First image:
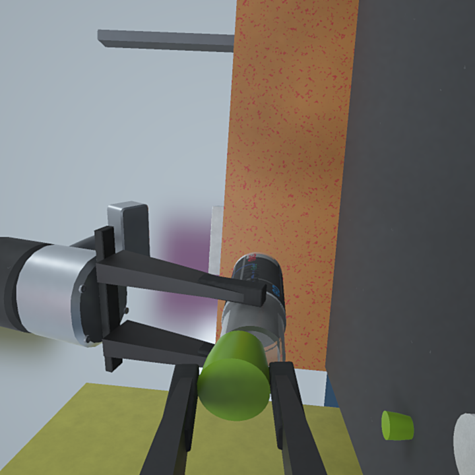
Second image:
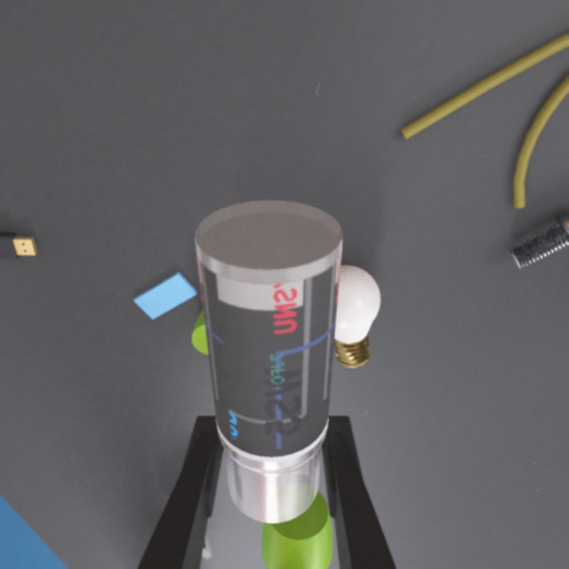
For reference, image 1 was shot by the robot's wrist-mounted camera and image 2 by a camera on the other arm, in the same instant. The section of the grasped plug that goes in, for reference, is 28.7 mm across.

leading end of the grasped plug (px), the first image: [239, 353]
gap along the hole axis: 12.6 mm
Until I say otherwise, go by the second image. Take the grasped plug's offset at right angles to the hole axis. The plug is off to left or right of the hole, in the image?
Right
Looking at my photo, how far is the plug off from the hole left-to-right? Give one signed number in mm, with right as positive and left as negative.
+9.7 mm
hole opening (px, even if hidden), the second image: [273, 479]
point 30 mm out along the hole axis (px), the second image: [274, 521]
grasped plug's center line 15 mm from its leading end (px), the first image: [236, 372]
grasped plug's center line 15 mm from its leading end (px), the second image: [297, 531]
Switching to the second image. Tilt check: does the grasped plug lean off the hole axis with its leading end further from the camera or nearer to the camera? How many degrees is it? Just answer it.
1° further
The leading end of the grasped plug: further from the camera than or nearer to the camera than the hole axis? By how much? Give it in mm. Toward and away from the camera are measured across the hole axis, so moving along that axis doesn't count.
5.1 mm nearer
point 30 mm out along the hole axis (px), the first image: [248, 395]
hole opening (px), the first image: [251, 356]
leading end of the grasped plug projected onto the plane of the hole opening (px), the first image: [241, 339]
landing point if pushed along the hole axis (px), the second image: [298, 491]
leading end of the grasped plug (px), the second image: [298, 510]
